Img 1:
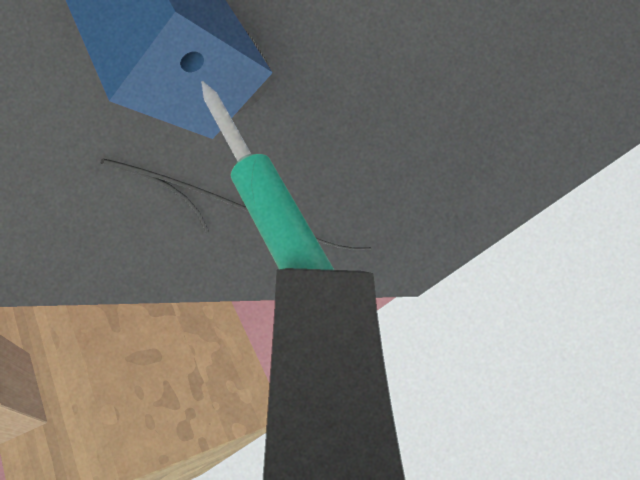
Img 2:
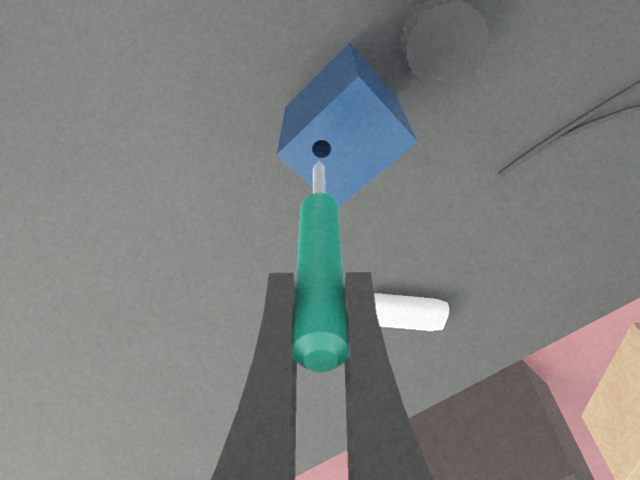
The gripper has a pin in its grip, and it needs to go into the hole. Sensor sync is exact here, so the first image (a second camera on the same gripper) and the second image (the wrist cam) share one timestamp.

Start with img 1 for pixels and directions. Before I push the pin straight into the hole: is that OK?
Yes. It's lined up and straight, so guide it straight in.
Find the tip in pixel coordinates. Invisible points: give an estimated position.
(202, 82)
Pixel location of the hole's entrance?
(192, 62)
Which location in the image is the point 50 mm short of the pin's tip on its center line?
(293, 245)
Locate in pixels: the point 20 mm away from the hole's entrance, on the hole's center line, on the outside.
(222, 117)
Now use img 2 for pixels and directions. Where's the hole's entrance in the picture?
(321, 149)
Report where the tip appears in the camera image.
(318, 161)
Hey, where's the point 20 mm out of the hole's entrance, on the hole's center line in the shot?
(322, 177)
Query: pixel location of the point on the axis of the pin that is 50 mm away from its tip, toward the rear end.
(319, 258)
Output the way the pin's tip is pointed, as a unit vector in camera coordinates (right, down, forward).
[-0.01, -0.56, 0.83]
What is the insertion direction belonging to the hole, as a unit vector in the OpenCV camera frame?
[0.00, -0.56, 0.83]
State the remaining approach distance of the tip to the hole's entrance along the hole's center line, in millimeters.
8.4 mm
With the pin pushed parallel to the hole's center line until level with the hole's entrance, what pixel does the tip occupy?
(318, 150)
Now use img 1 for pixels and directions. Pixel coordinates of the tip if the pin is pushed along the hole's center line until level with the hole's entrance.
(190, 59)
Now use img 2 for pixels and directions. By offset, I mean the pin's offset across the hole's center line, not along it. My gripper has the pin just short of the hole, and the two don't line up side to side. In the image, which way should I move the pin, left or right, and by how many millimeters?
Right, 0.9 mm
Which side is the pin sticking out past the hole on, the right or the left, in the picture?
left
